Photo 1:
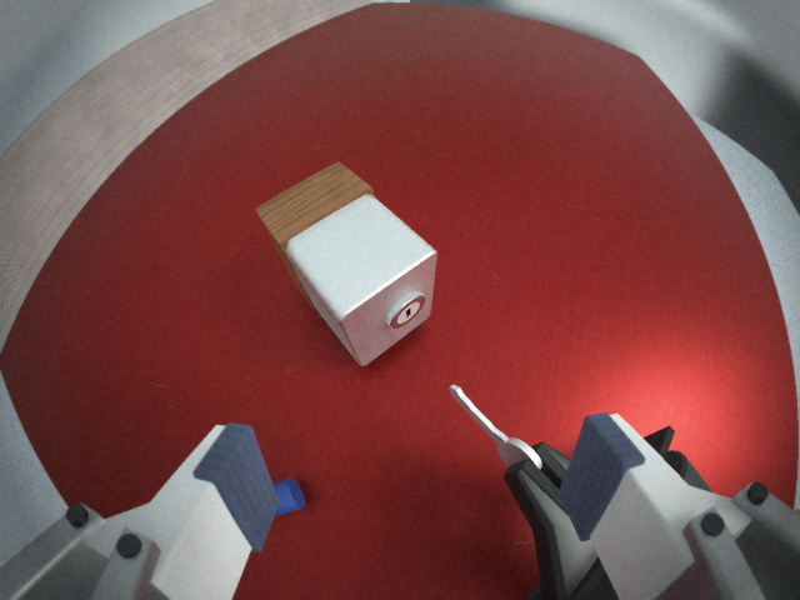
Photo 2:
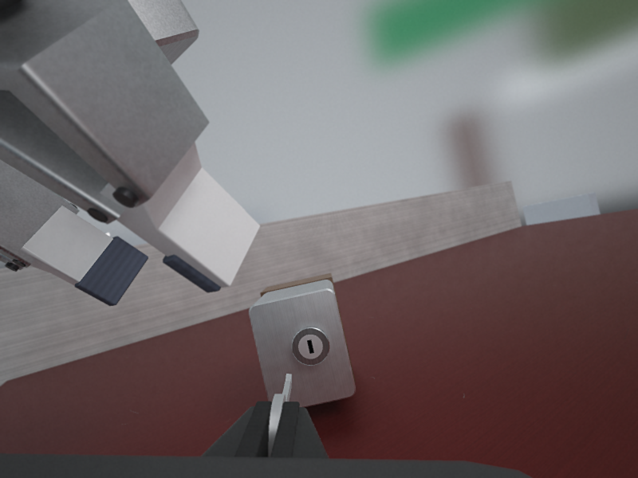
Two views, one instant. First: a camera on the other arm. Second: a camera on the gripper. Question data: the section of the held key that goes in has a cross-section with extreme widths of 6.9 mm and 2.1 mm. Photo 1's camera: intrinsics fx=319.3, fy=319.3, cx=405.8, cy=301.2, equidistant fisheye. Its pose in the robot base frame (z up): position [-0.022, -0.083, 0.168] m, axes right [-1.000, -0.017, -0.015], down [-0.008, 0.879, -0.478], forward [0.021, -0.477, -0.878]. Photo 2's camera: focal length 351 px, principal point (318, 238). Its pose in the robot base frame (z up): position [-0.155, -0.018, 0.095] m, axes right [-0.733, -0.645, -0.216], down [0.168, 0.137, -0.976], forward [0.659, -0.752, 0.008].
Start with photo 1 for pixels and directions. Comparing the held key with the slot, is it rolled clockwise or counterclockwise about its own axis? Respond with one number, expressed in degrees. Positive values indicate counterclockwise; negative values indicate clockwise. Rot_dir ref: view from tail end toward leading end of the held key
-13

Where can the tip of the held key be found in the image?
(451, 386)

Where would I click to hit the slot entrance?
(408, 313)

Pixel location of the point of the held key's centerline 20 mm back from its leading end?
(484, 422)

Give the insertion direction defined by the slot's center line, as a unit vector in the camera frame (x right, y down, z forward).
[-0.64, -0.67, 0.38]

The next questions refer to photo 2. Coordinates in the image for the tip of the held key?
(289, 378)

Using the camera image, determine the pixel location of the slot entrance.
(310, 346)

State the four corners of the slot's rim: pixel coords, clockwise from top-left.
(306, 340), (311, 339), (314, 352), (309, 353)

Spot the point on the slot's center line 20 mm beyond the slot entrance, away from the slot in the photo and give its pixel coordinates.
(309, 359)

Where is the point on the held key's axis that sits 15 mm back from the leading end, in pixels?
(286, 393)

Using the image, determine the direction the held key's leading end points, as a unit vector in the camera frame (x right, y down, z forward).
[0.00, 0.01, 1.00]

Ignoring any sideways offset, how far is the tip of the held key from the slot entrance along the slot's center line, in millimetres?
36.3 mm

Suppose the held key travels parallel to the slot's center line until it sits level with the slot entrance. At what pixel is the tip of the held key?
(295, 351)

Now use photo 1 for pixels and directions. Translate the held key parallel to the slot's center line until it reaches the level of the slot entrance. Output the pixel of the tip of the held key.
(394, 324)

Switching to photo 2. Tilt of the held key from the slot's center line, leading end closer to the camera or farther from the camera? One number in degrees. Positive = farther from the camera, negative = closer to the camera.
0
